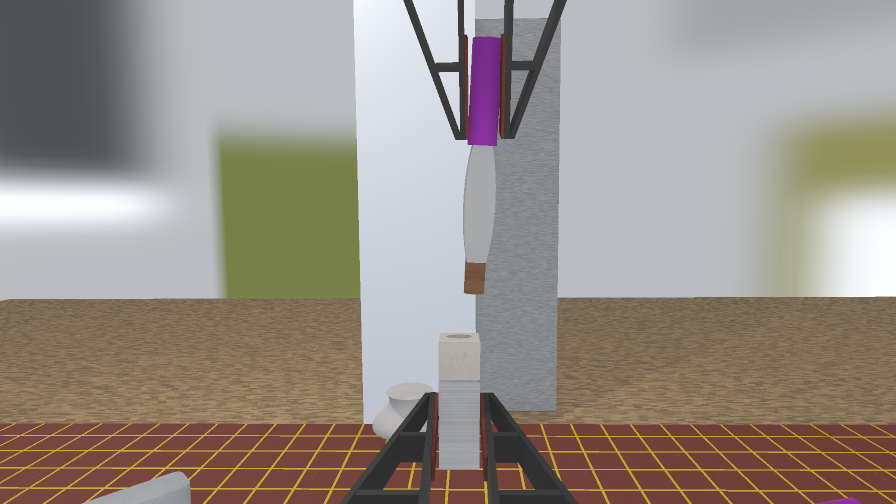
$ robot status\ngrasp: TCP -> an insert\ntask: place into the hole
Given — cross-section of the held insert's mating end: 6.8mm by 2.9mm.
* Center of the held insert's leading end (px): (473, 293)
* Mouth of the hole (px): (459, 336)
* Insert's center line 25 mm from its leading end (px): (477, 219)
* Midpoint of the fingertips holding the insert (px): (484, 136)
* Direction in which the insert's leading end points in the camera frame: [-0.05, 0.97, 0.23]
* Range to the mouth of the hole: 15.1 cm
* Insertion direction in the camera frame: [0.00, 0.99, 0.13]
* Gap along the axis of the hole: 10.1 mm
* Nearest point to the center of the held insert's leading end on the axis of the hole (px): (459, 304)
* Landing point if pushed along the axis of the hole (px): (473, 322)
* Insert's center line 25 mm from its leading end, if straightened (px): (474, 218)
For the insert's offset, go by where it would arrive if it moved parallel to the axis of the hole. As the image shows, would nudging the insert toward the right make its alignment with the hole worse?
Yes
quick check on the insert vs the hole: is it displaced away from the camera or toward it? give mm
away from the camera, 16.0 mm
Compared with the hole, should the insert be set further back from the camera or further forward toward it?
Further forward
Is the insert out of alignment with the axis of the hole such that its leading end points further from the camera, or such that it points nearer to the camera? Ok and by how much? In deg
5.6 deg further
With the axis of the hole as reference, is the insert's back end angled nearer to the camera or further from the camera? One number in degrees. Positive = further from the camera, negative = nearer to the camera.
-5.6
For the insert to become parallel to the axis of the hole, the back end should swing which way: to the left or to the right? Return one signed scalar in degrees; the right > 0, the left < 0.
-2.7
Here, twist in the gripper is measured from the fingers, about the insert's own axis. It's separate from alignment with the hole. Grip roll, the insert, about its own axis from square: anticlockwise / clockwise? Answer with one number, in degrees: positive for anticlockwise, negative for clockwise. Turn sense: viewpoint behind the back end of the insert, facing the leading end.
2.6
